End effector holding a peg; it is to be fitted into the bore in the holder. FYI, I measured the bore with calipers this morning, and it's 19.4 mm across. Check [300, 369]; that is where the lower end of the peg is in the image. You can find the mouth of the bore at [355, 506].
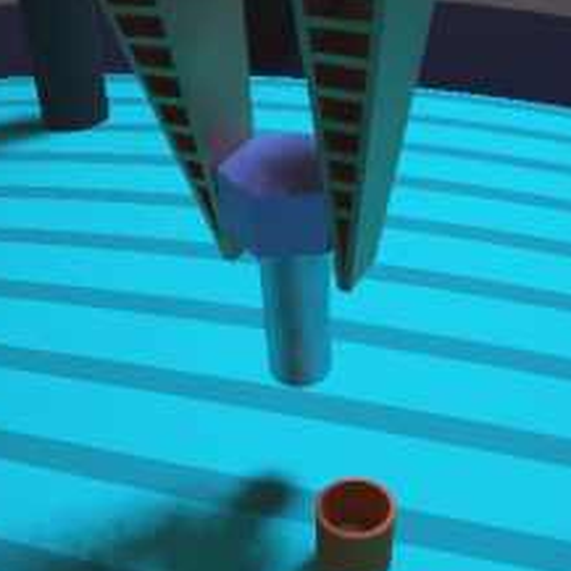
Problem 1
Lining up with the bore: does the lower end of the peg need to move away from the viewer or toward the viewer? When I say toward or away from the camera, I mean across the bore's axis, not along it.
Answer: Toward
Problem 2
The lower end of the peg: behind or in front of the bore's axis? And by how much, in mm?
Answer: 41.4 mm behind
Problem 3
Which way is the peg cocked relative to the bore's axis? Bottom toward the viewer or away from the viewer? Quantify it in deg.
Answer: 5° away
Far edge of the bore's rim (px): [354, 480]
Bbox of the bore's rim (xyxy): [321, 480, 390, 533]
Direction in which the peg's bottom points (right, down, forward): [0.08, 0.61, 0.79]
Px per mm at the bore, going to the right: 3.6
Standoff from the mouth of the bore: 15.3 mm
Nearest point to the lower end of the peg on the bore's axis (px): [357, 468]
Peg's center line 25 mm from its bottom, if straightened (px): [297, 302]
